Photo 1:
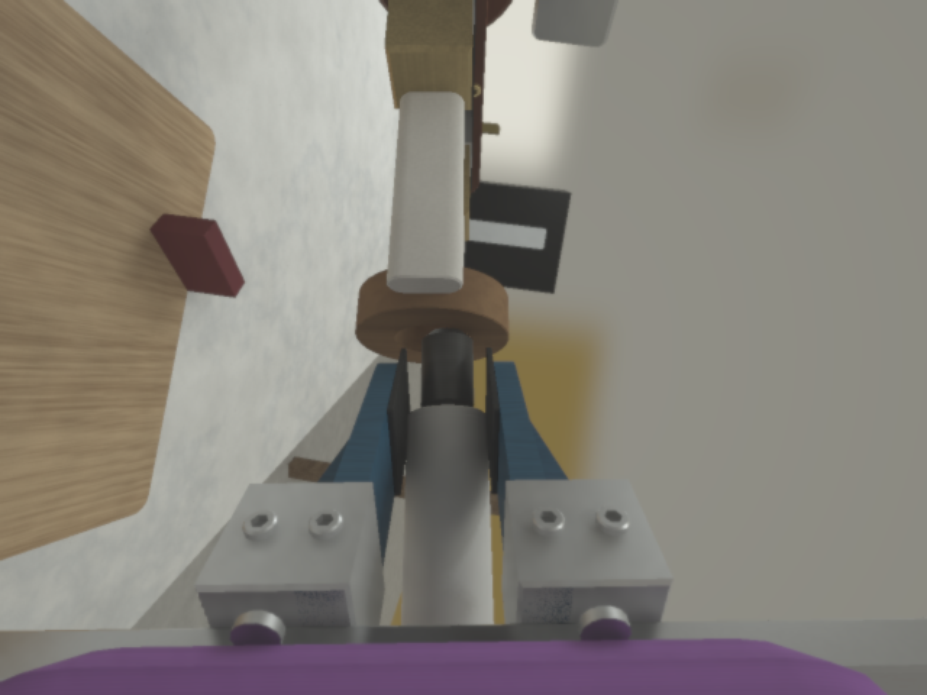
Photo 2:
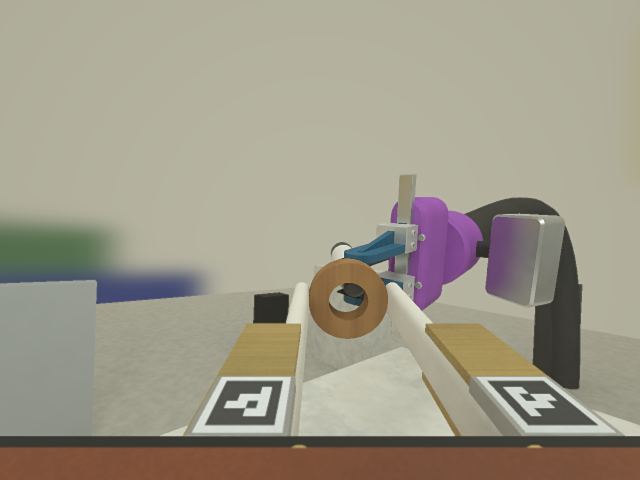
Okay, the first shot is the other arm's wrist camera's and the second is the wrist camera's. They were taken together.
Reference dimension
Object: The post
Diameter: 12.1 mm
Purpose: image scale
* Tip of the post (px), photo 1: (447, 334)
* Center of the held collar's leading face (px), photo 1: (432, 340)
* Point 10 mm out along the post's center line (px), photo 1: (447, 296)
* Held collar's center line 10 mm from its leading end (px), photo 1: (433, 303)
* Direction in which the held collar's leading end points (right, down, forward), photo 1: [-0.01, 0.93, -0.36]
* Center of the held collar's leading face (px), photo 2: (346, 294)
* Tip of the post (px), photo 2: (355, 287)
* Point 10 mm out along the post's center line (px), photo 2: (358, 293)
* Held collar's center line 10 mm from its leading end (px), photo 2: (348, 301)
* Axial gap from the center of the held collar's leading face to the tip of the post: 1 mm
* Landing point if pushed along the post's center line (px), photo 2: (345, 294)
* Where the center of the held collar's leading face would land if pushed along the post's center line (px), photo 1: (432, 342)
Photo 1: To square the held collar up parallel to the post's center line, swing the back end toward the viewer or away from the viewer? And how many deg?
Away, 1°
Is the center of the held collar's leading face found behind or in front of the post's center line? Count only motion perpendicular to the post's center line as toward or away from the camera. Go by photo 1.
Behind
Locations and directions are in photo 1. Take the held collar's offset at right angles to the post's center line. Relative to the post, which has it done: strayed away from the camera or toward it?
away
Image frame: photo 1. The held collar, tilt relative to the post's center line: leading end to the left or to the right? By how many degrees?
Left, 1°
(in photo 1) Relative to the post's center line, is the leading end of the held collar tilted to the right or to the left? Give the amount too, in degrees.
Left, 1°
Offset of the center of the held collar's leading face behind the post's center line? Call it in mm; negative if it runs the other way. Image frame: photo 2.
2
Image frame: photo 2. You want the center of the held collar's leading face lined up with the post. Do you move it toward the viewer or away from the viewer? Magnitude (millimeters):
Toward, 2 mm
